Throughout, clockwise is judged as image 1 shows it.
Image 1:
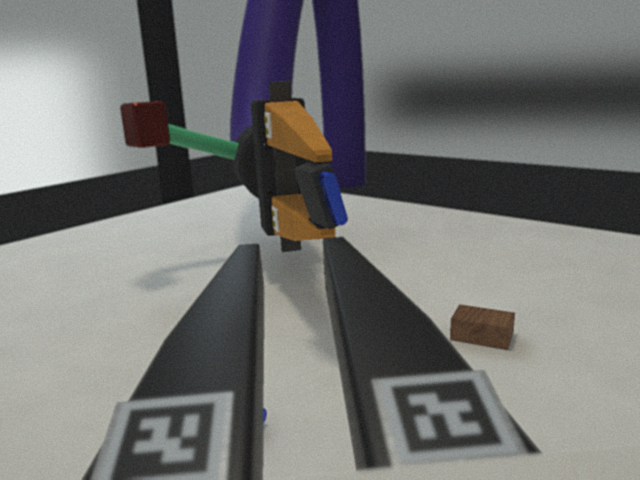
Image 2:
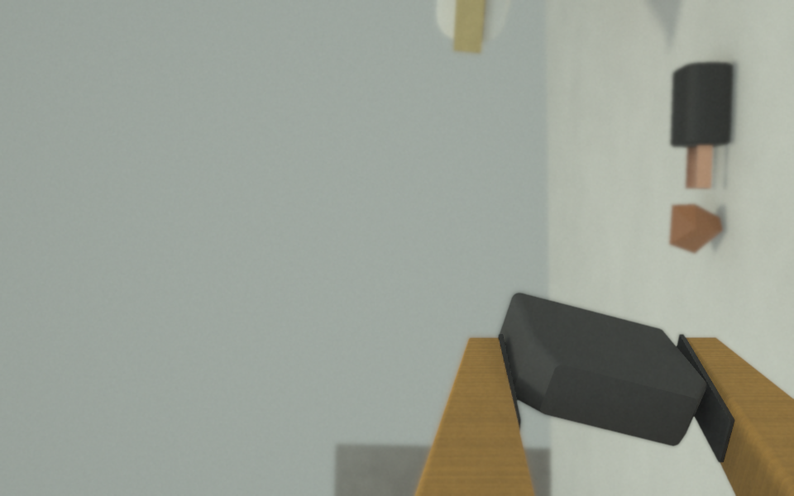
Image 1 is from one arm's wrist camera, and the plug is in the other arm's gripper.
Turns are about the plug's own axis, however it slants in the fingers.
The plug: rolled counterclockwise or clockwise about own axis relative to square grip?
Counterclockwise
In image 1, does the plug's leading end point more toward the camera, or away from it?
Toward
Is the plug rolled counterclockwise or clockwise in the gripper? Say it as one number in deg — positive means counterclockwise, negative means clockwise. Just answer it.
15
